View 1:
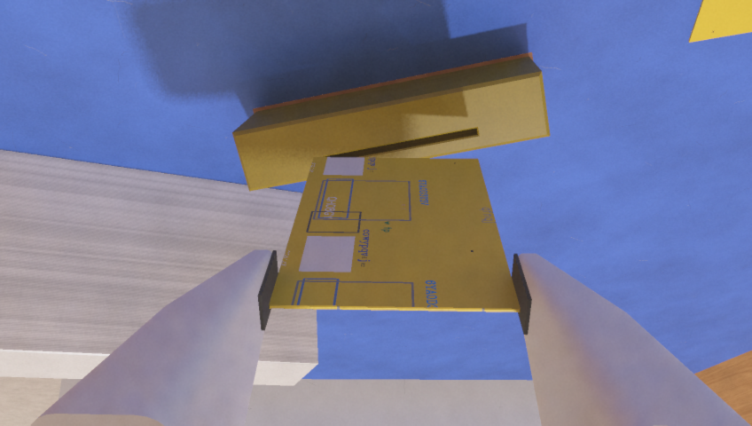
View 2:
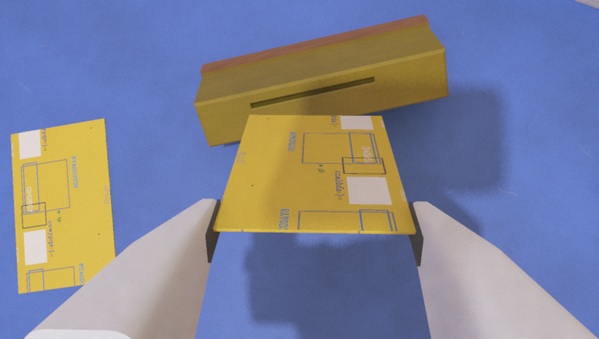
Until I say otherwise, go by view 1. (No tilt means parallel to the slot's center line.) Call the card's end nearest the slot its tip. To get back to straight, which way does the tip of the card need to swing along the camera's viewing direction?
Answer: Away from the camera

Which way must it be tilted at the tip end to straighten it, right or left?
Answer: right

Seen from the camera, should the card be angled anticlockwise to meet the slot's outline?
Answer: Yes

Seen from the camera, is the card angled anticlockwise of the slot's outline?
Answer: No

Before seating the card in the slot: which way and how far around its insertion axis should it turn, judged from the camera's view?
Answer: counterclockwise 12°

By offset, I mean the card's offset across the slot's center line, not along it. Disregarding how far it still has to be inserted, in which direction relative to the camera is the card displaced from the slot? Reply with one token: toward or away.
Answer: toward

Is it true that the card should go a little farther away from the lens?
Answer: Yes
